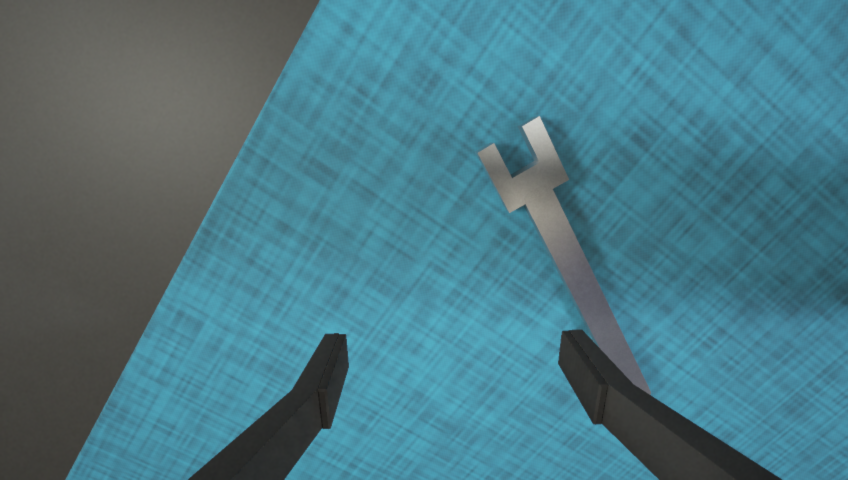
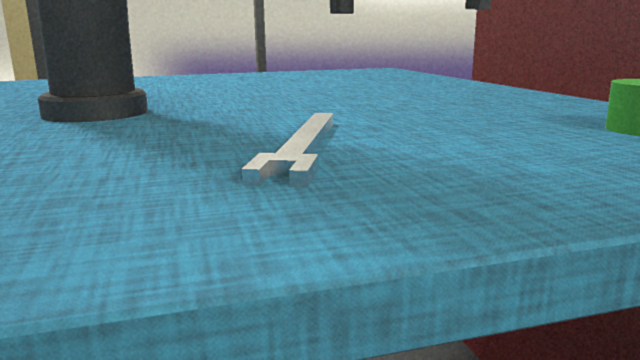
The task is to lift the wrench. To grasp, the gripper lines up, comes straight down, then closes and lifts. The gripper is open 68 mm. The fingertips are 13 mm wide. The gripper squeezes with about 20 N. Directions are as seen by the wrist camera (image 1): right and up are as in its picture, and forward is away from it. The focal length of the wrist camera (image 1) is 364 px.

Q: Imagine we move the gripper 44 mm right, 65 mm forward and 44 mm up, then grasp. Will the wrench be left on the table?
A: No

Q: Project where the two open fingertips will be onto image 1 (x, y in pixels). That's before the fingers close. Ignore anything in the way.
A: (464, 223) and (600, 221)

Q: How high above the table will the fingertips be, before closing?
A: 5 mm

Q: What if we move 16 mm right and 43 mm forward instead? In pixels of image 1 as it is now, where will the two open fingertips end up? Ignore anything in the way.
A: (404, 320) and (559, 318)

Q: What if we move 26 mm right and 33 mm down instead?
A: (428, 452) and (639, 448)

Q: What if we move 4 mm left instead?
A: (334, 350) and (546, 346)

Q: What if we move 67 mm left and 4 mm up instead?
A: (138, 338) and (350, 335)

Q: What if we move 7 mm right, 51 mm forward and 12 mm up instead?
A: (386, 290) and (533, 288)

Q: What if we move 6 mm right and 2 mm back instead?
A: (367, 352) and (582, 348)
